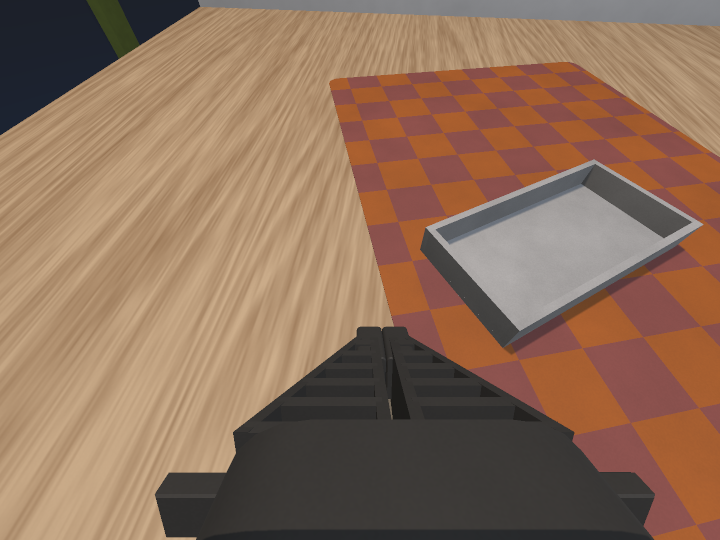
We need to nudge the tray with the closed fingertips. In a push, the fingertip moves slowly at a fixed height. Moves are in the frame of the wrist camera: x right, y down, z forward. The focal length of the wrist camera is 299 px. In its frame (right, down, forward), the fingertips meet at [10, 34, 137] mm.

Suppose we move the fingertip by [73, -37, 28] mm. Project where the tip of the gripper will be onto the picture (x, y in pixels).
[511, 264]

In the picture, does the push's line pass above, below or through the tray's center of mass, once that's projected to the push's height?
Through it

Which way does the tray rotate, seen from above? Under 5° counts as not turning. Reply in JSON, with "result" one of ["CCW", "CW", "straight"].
{"result": "straight"}
